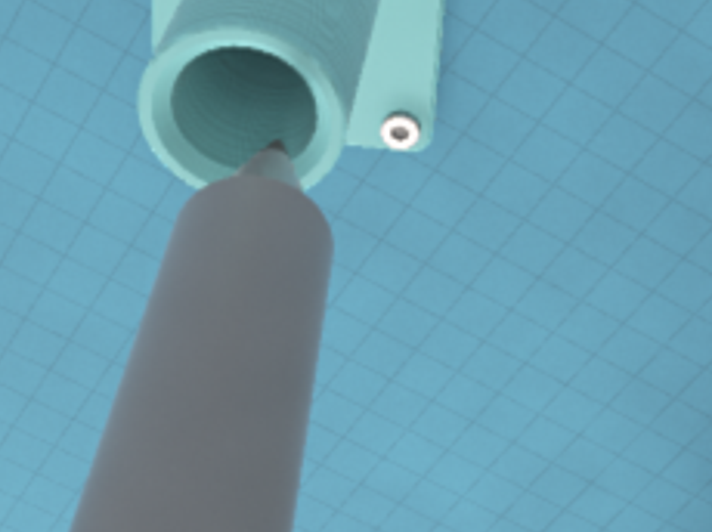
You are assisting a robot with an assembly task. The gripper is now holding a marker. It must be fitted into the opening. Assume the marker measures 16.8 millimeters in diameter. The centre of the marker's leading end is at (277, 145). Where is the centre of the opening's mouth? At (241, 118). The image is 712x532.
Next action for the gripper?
Swing the marker's rear end 7 deg away from the camera, pivoting on its leading end. Move the marker 5.0 mm left and 0.8 mm toward the camera. Then push it straight in.
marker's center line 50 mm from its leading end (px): (209, 424)
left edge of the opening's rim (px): (168, 94)
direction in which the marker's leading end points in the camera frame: [0.00, -0.42, 0.91]
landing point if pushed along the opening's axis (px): (279, 137)
